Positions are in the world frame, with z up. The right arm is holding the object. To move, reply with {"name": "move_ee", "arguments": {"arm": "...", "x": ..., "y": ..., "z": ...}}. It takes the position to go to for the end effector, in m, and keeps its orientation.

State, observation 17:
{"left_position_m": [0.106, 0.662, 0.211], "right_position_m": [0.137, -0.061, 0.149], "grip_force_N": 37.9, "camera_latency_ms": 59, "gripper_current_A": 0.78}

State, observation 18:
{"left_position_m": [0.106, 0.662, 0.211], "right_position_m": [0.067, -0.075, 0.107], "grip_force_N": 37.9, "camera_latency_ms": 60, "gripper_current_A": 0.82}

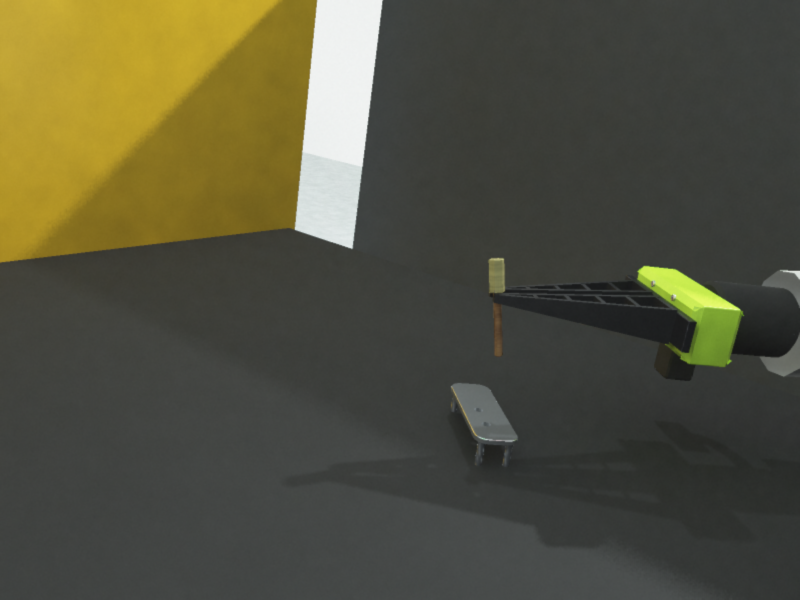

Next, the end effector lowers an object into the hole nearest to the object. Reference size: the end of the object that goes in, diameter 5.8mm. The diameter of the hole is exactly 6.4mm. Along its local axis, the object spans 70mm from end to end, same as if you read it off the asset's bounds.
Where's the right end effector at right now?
[0.067, -0.075, 0.107]
